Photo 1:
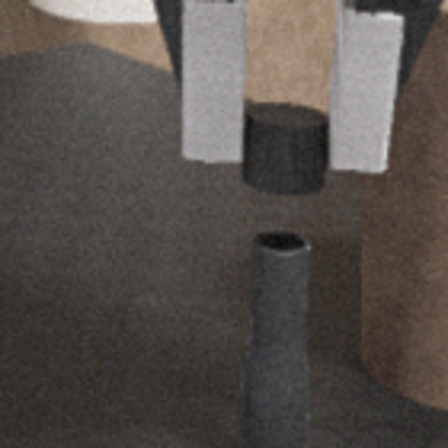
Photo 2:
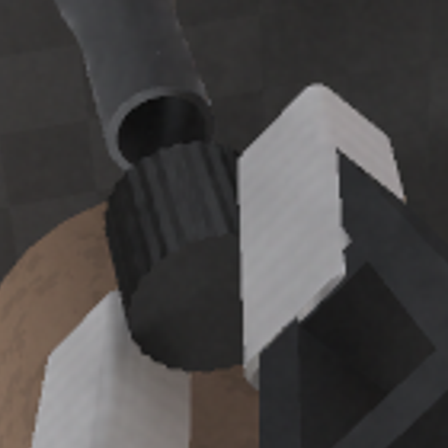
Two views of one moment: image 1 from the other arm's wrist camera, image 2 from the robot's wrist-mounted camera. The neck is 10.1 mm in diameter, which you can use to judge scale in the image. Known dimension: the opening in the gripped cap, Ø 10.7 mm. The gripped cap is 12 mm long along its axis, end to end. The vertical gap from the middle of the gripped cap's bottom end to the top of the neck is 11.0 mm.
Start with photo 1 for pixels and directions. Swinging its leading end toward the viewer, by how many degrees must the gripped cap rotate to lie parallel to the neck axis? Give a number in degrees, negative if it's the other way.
-1
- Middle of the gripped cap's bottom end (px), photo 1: (283, 181)
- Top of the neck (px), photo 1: (281, 241)
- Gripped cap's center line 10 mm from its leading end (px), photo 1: (286, 123)
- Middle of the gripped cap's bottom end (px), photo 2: (187, 209)
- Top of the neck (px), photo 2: (162, 134)
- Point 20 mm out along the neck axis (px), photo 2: (209, 280)
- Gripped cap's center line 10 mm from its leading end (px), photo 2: (213, 291)
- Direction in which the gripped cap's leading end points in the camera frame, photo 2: [-0.22, -0.49, 0.85]
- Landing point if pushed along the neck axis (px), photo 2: (163, 135)
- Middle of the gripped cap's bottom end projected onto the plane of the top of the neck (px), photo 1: (281, 241)
